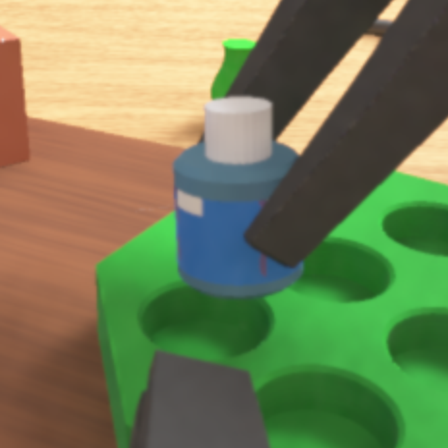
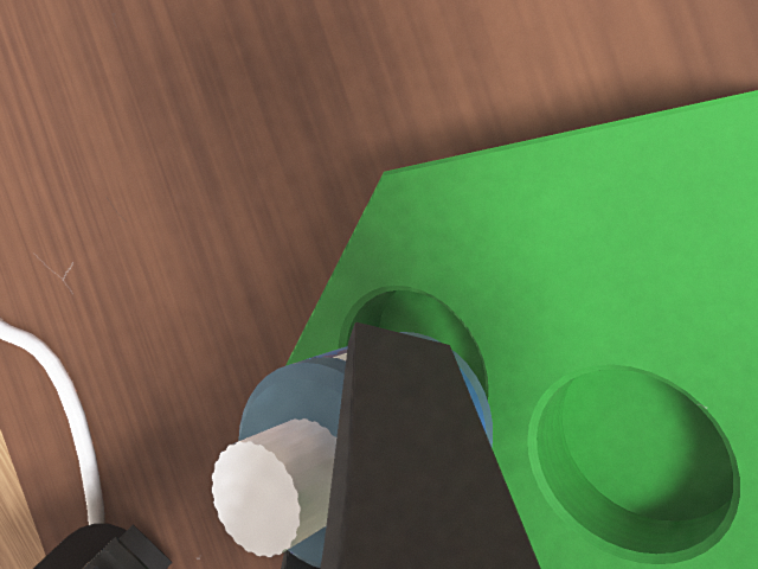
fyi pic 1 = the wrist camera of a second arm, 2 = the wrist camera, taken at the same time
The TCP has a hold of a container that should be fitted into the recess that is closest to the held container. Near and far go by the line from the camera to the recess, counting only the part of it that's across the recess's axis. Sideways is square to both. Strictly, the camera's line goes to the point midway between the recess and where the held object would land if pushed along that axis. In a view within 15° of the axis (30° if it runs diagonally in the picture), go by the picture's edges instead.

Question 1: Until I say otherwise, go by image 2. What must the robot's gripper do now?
Swing the container's rear end 4° toward the bottom of the picture and 7° to the far side, pivoting on its leading end. Move the container 7.9 mm toward the top of the picture and 4.9 mm to the far side. Then push it straight in.
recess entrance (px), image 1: (206, 315)
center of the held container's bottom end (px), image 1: (240, 274)
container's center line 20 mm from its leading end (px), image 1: (239, 201)
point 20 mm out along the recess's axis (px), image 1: (208, 249)
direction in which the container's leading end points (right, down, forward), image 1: [0.04, 0.93, 0.37]
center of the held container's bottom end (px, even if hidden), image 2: (417, 416)
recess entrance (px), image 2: (408, 372)
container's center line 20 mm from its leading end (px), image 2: (355, 447)
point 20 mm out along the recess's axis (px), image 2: (347, 408)
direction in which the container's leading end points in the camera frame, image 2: [0.55, -0.10, 0.83]
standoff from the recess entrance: 10.4 mm
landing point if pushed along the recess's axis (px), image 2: (446, 396)
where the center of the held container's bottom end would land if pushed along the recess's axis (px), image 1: (238, 307)
